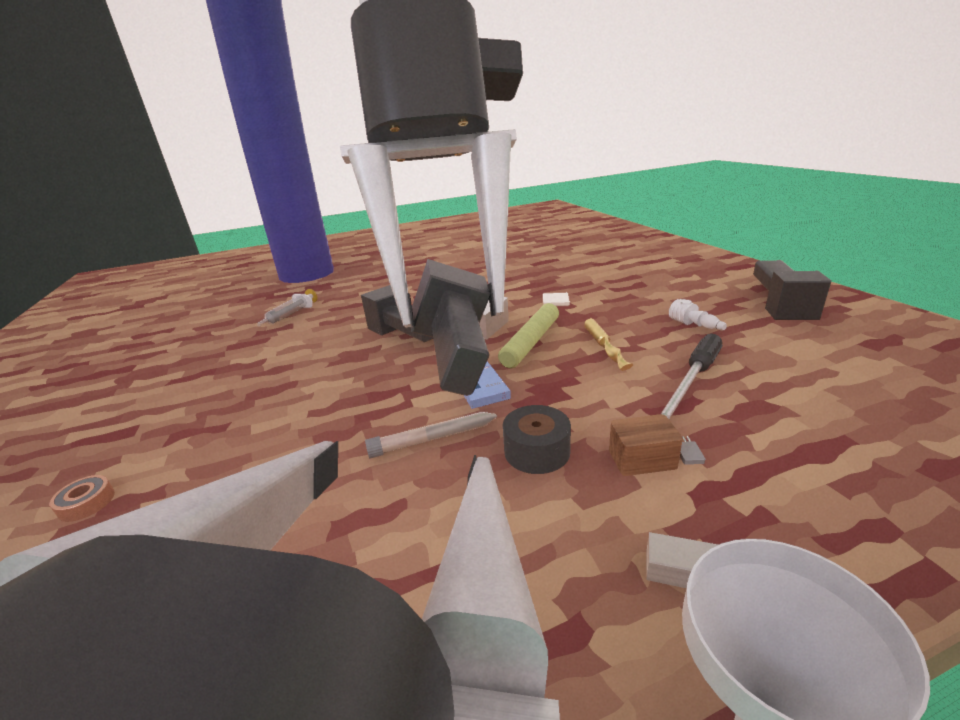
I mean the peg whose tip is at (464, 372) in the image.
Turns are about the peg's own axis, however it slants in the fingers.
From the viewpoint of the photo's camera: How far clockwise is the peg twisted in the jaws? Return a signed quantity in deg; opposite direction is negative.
+25
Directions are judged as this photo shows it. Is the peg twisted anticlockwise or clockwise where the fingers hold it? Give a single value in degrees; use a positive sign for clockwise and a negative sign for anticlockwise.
+25
